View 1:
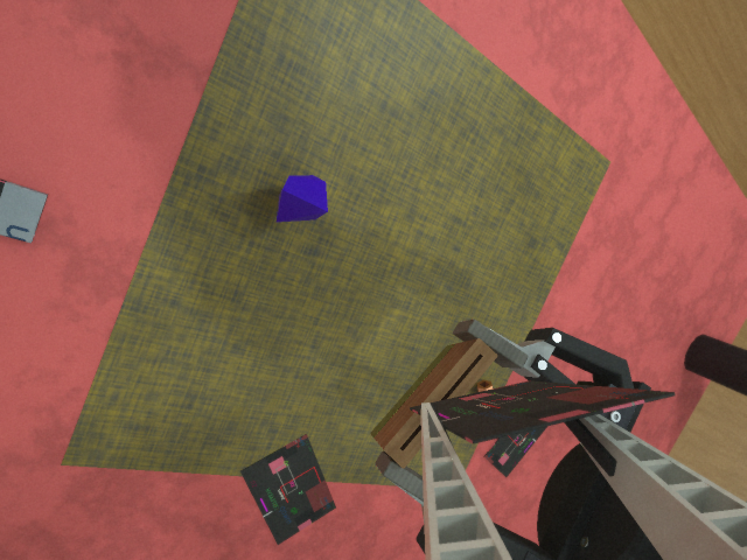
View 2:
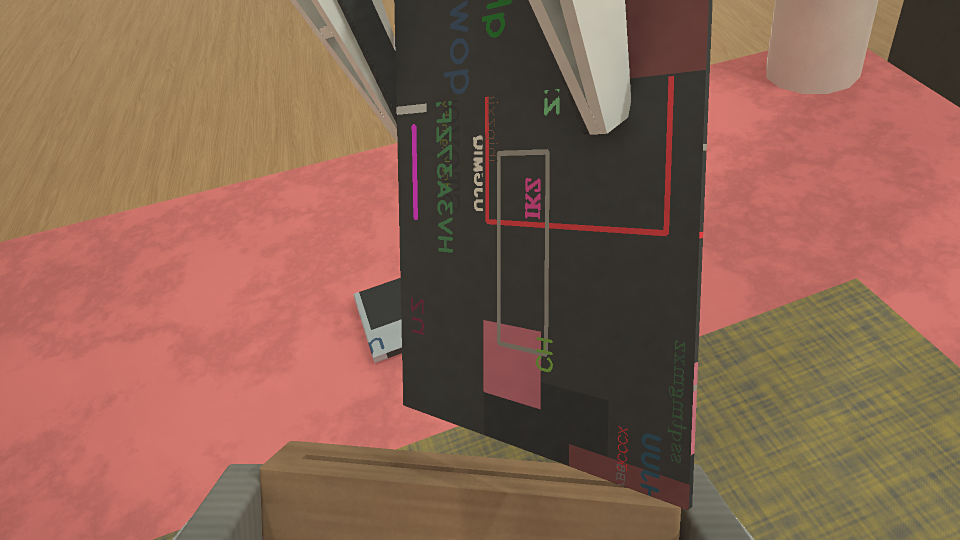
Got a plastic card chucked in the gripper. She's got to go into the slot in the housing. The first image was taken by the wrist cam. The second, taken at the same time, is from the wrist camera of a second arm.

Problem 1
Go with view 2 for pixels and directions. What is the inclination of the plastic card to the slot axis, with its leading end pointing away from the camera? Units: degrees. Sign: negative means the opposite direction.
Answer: -0.1
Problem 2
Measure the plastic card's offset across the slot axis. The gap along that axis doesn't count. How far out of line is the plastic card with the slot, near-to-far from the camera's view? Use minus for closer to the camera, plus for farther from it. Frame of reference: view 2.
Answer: -6.9 mm
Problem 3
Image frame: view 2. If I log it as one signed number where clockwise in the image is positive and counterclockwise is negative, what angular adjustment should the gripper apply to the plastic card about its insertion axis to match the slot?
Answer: -35.4°
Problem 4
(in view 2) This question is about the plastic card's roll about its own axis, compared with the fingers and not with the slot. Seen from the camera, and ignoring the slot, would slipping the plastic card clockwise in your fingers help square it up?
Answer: Yes
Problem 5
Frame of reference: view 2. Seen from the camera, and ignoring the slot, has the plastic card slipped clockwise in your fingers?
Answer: No
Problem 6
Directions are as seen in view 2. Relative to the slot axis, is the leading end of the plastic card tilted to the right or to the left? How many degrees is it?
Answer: 1.4° right
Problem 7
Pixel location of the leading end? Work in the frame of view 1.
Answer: (470, 394)
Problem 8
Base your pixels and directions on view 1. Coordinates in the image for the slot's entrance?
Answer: (442, 400)
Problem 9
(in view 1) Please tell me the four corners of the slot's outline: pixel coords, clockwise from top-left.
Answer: (479, 354), (482, 357), (403, 450), (400, 447)
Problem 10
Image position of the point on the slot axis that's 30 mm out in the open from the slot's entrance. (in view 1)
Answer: (463, 405)
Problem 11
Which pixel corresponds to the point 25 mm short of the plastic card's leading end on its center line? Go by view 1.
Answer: (490, 399)
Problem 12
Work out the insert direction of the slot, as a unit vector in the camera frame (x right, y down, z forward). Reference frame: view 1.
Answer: [-0.11, 0.20, 0.97]
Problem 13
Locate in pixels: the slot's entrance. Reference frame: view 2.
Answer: (466, 471)
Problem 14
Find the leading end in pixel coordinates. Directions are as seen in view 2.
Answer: (521, 448)
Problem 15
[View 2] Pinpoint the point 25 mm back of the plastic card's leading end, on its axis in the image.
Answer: (521, 280)
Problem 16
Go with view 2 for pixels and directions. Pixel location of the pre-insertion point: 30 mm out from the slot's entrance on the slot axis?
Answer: (469, 285)
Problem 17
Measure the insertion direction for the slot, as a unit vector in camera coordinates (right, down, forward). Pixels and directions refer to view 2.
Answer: [-0.02, 0.99, 0.14]
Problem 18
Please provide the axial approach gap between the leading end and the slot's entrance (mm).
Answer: 7.0
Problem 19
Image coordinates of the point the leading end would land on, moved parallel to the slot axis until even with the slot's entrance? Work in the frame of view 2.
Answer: (520, 492)
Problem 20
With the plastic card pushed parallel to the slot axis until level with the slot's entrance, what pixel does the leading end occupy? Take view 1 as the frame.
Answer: (465, 394)
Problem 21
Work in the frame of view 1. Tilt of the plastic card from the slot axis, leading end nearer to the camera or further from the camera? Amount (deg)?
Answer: 0.7° further
